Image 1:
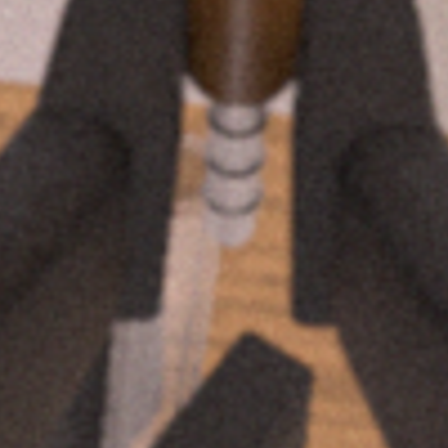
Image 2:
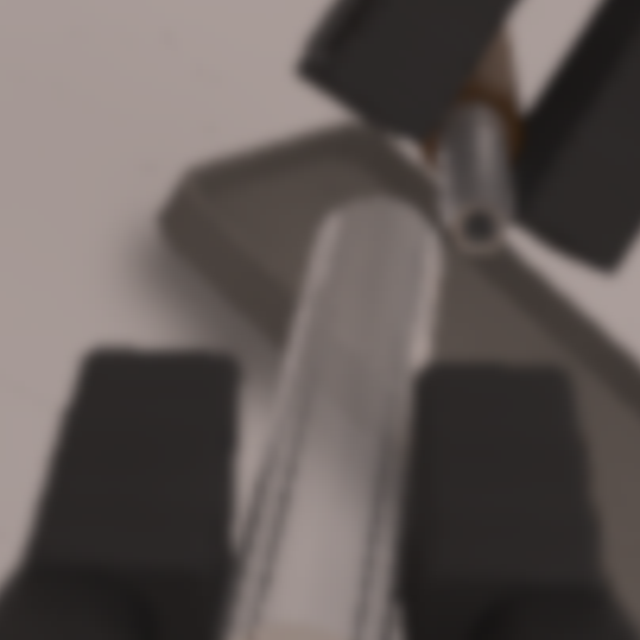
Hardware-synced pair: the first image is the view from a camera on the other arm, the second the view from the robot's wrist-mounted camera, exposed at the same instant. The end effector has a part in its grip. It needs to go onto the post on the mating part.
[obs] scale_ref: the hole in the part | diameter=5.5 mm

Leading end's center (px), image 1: (180, 173)
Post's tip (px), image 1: (230, 226)
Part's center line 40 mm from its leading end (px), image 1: (149, 422)
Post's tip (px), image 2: (479, 228)
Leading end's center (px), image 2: (378, 255)
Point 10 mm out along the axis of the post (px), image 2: (485, 286)
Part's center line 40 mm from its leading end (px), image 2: (321, 550)
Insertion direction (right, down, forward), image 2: [-0.04, -0.24, 0.97]
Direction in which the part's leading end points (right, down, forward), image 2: [0.03, -0.24, 0.97]
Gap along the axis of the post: 0.4 mm
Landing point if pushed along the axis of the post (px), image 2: (378, 252)
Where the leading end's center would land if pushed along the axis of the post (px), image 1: (181, 170)
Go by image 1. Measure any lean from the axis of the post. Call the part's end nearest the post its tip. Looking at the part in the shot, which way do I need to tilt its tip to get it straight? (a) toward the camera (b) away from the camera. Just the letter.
b
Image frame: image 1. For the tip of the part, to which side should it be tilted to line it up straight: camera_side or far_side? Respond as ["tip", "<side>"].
["tip", "far_side"]
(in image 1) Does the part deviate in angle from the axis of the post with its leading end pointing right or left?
Right
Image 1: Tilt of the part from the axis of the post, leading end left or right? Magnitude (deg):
Right, 3°
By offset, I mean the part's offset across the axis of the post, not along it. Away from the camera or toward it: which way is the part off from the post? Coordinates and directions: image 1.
away
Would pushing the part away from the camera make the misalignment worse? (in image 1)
Yes
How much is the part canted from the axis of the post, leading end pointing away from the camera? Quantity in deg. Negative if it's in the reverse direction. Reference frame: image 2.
0
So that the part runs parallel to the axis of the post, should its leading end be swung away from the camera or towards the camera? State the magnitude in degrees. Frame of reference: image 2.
0°
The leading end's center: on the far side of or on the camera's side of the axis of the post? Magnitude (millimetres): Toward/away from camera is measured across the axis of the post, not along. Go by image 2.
Far side, 1.4 mm
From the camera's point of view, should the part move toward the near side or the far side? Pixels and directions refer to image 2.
Toward the near side.
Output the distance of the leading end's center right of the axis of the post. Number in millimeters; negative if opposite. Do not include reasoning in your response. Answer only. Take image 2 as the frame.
-7.0
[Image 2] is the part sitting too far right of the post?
no
